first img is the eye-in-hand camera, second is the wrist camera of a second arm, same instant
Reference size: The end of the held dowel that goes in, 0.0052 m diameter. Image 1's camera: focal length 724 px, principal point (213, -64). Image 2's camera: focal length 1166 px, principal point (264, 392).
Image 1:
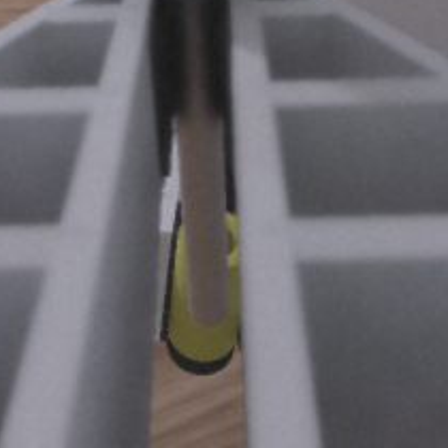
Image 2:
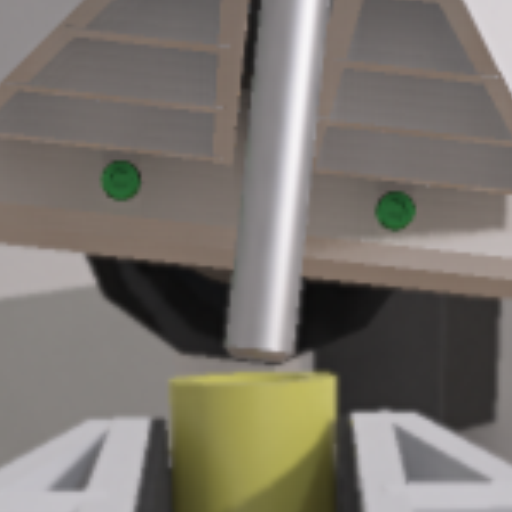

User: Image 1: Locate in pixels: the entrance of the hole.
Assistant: (215, 237)

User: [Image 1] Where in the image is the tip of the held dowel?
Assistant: (209, 310)

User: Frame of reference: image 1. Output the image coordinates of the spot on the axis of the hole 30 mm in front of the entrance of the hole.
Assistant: (238, 66)

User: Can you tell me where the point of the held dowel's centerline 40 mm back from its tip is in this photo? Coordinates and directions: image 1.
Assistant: (196, 72)

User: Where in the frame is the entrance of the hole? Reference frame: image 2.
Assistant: (251, 378)

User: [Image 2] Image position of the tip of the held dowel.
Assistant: (258, 359)

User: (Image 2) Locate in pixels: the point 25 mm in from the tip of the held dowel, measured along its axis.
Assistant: (291, 39)

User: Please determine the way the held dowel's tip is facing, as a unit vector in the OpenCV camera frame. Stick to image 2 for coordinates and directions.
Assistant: [-0.10, 0.99, -0.02]

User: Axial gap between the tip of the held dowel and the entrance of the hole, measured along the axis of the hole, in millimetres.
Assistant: 0.5 mm

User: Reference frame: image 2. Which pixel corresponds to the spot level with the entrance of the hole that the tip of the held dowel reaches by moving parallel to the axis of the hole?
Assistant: (258, 365)

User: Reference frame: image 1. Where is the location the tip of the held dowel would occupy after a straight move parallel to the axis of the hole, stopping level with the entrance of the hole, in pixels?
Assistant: (209, 313)

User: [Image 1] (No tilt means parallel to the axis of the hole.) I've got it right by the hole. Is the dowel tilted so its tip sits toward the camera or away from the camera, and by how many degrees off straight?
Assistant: Tip away from the camera, 7°

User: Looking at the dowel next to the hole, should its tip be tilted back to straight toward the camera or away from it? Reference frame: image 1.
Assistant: Its tip should be tilted back toward the camera.

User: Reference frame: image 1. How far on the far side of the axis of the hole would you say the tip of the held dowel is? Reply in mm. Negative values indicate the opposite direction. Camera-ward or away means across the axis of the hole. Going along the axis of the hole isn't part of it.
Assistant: -12.8

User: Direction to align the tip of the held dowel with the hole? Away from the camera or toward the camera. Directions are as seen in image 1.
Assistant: Away

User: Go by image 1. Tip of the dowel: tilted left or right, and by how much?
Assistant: Right by 7°

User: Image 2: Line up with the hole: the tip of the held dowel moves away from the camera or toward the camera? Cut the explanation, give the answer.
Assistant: Toward

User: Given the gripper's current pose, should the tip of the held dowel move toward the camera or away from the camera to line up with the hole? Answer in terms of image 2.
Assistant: Toward
